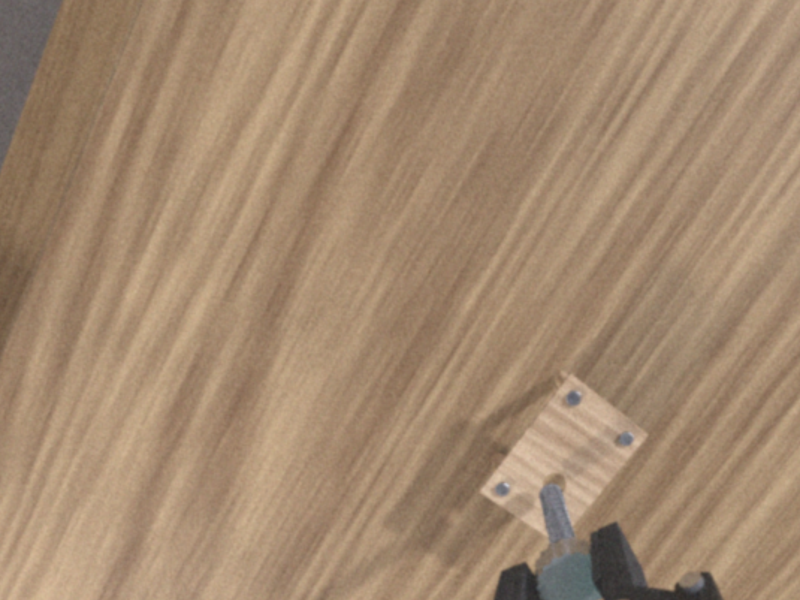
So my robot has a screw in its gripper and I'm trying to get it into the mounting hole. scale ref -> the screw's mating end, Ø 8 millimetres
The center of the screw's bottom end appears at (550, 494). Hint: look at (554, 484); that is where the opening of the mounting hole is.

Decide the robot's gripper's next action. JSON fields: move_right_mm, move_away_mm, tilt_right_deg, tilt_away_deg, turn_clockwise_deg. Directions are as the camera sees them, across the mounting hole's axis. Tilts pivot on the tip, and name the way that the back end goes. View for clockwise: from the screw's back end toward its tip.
{"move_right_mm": 2.3, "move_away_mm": -0.4, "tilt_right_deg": 1, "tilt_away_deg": -5, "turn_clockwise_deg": 0}
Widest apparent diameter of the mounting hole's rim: 24 px
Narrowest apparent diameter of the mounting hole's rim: 22 px
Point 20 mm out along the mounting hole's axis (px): (562, 506)
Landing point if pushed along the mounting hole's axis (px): (548, 487)
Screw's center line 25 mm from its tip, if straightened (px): (560, 525)
